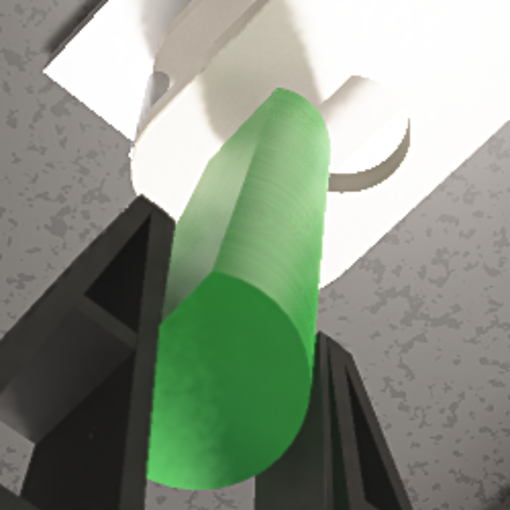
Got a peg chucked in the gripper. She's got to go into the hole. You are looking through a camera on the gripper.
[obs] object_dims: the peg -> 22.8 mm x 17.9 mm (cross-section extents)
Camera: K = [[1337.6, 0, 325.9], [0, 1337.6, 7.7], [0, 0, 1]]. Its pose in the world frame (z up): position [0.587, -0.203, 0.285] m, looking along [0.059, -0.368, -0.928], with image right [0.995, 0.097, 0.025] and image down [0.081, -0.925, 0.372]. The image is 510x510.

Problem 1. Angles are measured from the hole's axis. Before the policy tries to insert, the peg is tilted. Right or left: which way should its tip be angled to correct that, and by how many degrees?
Left, 2.3 degrees
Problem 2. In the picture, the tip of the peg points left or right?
right
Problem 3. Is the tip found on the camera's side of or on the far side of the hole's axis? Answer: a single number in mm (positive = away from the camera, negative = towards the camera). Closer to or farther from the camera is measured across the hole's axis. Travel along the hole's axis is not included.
-2.5
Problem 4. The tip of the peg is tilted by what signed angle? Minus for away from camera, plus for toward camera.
-15.9°
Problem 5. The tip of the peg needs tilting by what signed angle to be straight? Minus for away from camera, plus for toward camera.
+15.9°
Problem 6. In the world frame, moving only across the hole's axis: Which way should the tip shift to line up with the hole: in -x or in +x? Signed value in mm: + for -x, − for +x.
-14.4
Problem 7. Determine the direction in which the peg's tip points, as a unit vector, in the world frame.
[0.07, -0.27, -0.96]
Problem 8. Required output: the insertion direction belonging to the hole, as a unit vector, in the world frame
[0.00, 0.00, -1.00]
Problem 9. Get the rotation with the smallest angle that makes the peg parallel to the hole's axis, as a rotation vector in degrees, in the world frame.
[16, 4, 0]
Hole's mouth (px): (345, 134)
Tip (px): (268, 148)
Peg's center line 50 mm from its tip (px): (246, 219)
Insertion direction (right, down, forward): [-0.02, -0.37, 0.93]
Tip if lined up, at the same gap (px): (346, 158)
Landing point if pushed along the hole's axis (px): (269, 125)
